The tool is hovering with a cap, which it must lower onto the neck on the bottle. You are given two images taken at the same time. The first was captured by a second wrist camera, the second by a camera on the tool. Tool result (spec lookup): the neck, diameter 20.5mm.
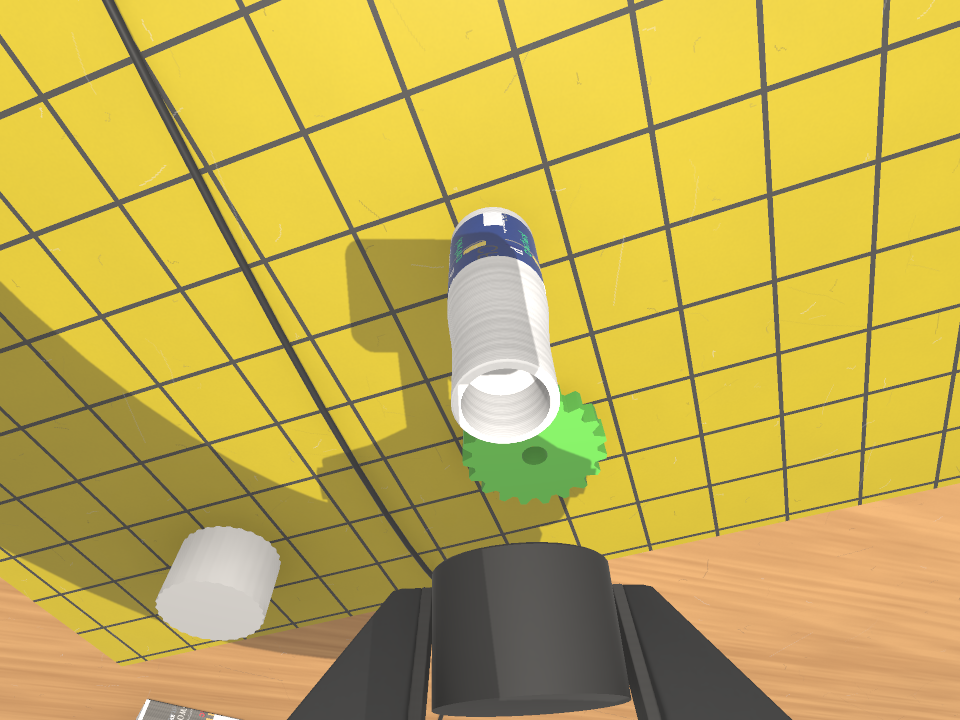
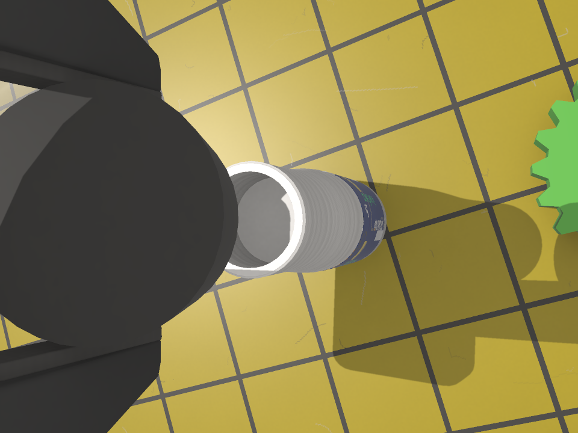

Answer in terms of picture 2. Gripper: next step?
Tilt the cap's rear end 19.2° away from the camera, pivoting on its leading end. Then guide it straight on.
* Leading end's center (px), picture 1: (519, 570)
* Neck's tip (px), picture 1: (505, 404)
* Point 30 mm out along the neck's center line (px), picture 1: (517, 536)
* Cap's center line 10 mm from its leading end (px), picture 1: (526, 649)
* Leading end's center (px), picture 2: (135, 217)
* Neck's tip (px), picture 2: (248, 219)
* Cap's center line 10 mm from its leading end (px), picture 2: (110, 214)
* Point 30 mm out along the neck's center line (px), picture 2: (156, 218)
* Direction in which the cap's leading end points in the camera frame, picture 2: [0.01, 0.03, 1.00]
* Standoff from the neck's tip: 35.3 mm
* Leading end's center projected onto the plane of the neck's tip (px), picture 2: (251, 219)
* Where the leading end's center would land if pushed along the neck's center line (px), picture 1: (505, 406)
